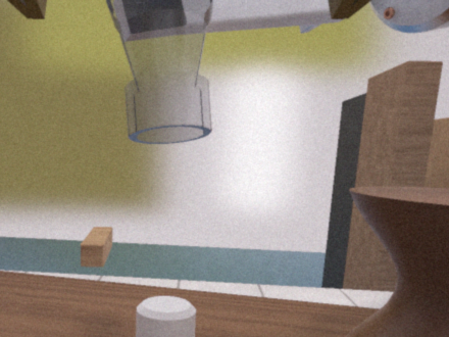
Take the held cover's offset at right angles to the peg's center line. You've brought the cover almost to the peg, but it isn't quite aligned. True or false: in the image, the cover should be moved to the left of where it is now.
False
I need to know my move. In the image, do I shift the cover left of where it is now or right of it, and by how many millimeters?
Right of it, 0.8 mm
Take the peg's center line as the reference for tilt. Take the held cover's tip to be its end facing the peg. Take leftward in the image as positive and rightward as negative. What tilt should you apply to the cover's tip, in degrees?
6°
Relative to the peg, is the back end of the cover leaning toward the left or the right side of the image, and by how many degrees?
Toward the left side, 6 degrees
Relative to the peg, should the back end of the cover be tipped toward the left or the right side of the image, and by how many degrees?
Toward the right side, 6 degrees
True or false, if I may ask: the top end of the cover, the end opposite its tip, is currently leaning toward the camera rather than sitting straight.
False
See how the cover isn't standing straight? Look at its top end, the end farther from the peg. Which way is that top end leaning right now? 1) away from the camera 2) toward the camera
1
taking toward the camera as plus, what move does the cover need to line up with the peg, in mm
-4.6 mm
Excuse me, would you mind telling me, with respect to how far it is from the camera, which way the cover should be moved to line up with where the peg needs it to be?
Farther from the camera
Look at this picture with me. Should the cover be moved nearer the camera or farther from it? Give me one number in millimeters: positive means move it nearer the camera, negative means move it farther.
-4.6 mm
